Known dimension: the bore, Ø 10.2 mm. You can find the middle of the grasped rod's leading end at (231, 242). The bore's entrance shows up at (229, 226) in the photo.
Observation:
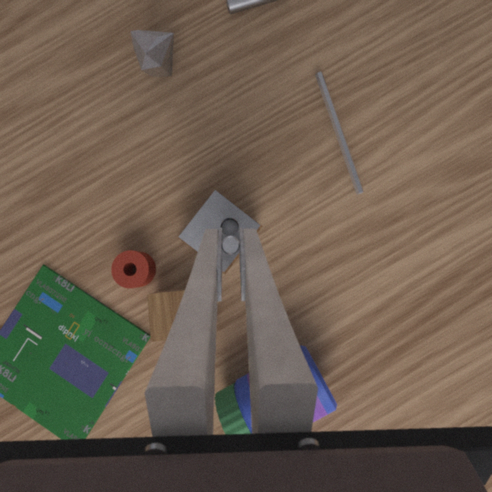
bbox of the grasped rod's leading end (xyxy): [225, 236, 237, 249]
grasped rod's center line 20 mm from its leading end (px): (231, 243)
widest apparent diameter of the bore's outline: 17 px
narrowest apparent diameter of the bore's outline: 17 px
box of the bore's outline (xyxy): [221, 218, 238, 235]
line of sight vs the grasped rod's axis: 2 degrees
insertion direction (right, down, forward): [-0.04, -0.01, 1.00]
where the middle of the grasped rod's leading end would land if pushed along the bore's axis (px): (231, 242)
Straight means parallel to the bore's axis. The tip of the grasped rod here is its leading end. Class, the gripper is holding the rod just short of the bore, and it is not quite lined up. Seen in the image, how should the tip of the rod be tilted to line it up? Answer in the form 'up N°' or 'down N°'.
down 2°
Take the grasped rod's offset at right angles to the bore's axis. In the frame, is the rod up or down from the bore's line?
It's down from the line in the frame.
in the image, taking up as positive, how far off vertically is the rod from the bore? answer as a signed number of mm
-9.2 mm
